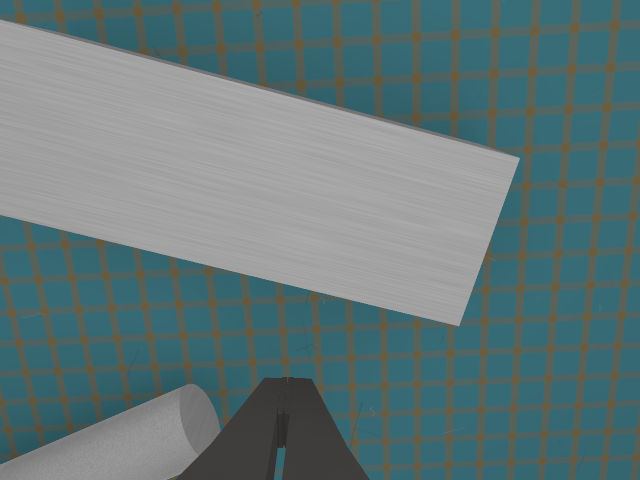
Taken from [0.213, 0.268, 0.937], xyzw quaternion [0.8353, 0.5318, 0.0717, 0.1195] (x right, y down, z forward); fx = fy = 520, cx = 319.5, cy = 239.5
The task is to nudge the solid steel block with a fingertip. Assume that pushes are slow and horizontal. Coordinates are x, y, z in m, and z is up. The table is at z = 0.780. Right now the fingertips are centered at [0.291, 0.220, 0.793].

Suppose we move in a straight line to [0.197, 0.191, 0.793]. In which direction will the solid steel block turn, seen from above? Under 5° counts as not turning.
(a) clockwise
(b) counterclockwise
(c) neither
a

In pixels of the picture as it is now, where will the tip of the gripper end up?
[45, 158]
